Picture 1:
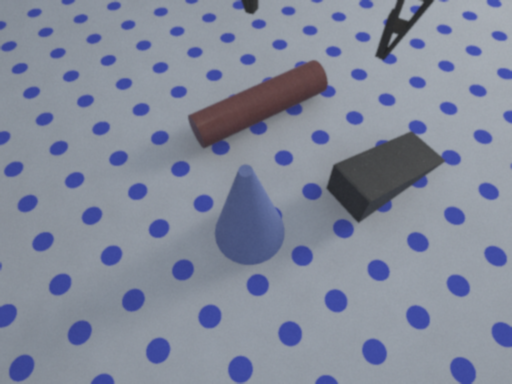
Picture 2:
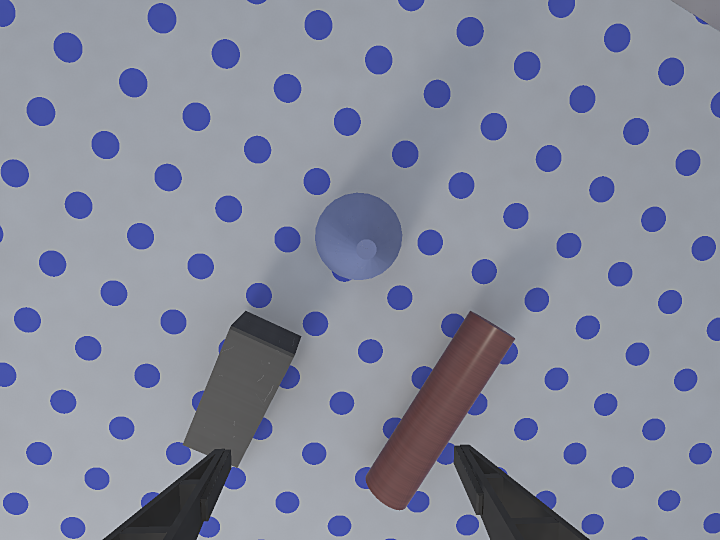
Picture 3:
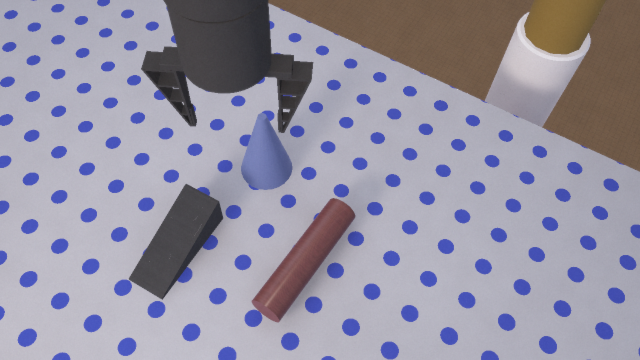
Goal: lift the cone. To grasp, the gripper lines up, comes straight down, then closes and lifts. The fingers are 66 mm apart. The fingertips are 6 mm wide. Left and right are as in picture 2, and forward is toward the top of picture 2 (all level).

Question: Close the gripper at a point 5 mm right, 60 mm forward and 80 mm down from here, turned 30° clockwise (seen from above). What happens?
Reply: It's held firmly, and lifts cleanly.
